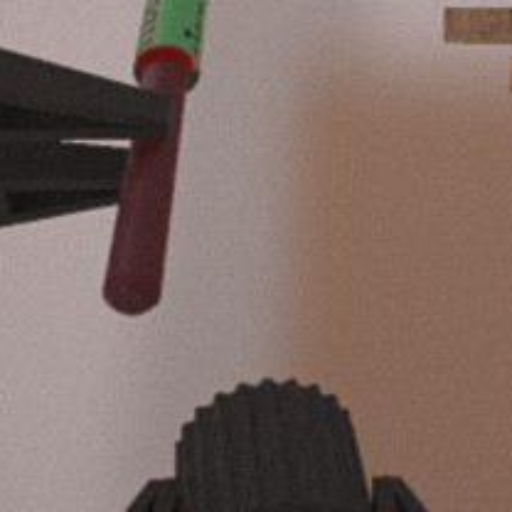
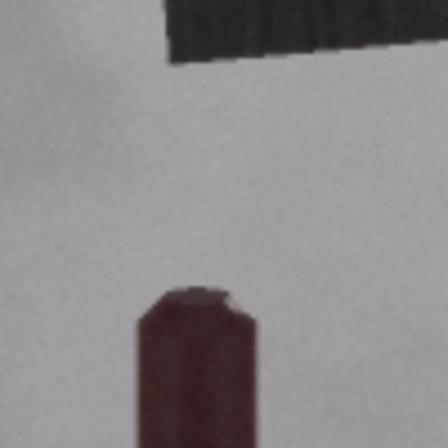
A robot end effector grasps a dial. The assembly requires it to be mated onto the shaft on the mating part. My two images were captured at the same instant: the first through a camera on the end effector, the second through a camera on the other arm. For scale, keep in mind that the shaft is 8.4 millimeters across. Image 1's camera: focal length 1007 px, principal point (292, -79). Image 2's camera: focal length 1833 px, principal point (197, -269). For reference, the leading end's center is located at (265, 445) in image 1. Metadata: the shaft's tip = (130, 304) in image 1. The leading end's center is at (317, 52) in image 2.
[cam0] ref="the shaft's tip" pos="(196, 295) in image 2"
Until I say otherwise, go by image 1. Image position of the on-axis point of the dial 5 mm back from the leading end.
(269, 478)
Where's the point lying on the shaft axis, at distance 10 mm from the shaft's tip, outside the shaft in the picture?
(120, 365)
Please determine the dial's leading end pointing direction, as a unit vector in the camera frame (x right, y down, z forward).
[-0.14, -0.39, 0.91]
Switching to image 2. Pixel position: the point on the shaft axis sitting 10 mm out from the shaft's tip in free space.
(196, 150)
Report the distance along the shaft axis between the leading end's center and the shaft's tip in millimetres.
14.6 mm
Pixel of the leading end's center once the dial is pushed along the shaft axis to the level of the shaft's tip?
(318, 236)
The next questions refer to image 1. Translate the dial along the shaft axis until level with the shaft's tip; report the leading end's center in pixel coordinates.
(265, 351)
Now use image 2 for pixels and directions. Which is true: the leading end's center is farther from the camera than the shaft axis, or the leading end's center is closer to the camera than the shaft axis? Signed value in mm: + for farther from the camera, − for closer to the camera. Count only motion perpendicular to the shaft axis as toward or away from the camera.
19.5
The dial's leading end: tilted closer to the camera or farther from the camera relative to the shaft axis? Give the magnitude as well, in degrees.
7 degrees closer
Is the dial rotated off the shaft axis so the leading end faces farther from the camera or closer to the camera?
closer
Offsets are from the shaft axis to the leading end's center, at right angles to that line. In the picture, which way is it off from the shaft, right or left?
right
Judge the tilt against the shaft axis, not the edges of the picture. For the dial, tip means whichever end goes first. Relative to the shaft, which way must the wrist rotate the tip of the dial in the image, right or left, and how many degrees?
Left, 5 degrees
